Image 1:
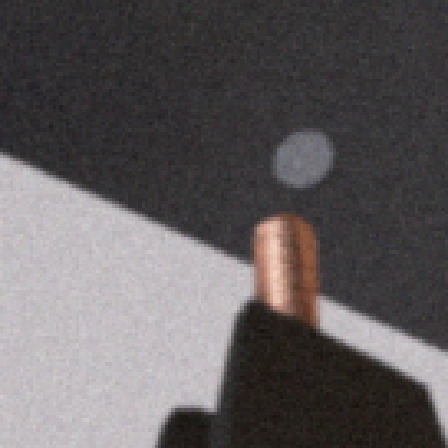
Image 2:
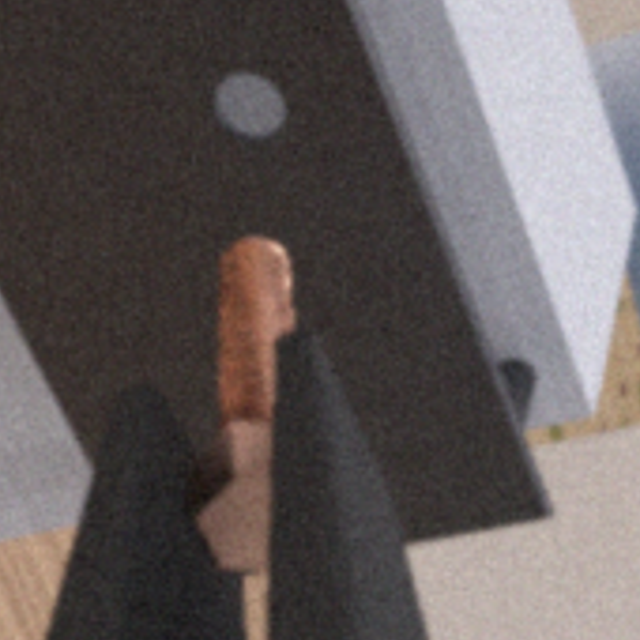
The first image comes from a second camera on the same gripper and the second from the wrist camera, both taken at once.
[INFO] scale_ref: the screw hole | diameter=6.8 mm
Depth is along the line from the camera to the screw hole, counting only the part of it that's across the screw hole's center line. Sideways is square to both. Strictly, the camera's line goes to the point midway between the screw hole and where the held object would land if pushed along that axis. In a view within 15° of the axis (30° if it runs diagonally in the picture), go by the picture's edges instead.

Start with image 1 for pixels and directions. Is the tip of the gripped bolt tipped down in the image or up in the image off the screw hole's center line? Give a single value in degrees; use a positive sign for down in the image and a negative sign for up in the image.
-8.5

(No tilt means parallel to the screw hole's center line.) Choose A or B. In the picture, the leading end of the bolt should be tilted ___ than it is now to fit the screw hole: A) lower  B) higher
A

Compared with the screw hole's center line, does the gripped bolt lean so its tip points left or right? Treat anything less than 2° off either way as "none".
right
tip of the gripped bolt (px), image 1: [284, 239]
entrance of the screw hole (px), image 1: [305, 161]
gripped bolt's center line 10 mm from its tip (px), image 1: [286, 294]
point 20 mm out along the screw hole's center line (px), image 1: [351, 227]
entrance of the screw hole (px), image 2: [249, 108]
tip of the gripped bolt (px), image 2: [254, 267]
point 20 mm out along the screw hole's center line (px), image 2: [192, 210]
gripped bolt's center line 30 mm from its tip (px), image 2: [260, 475]
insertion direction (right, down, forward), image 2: [0.22, -0.62, 0.76]
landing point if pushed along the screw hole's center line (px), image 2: [308, 155]
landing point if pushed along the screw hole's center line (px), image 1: [241, 168]
